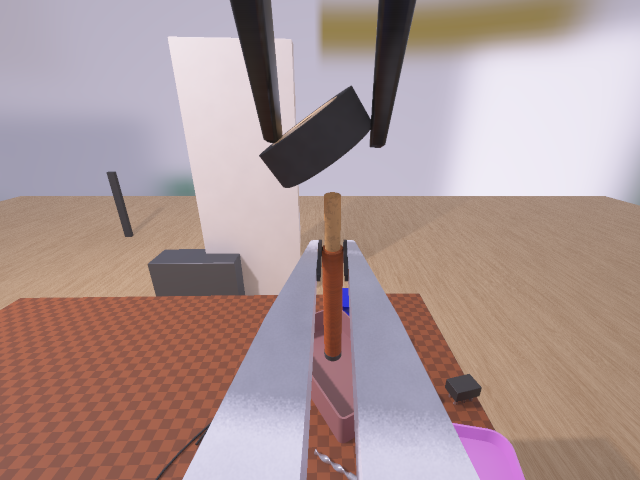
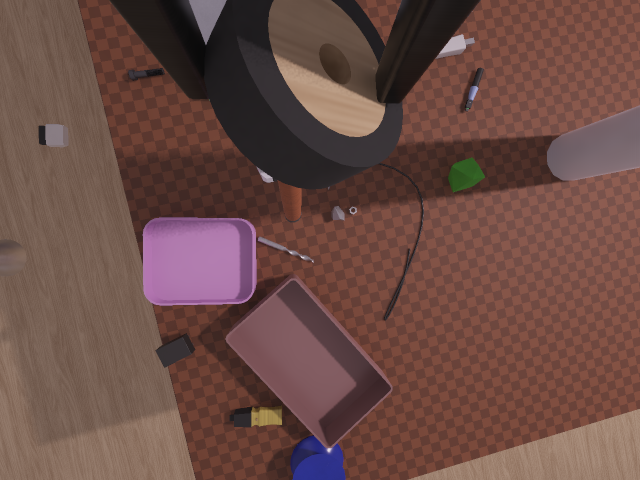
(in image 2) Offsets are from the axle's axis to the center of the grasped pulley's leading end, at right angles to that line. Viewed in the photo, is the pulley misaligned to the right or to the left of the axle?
Right
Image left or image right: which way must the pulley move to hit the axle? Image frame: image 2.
Image left
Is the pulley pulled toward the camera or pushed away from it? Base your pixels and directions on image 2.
pulled
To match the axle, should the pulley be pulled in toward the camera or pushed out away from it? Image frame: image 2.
Pushed out
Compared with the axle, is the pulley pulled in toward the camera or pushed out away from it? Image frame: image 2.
Pulled in
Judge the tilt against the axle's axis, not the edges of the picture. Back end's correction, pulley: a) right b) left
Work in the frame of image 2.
b
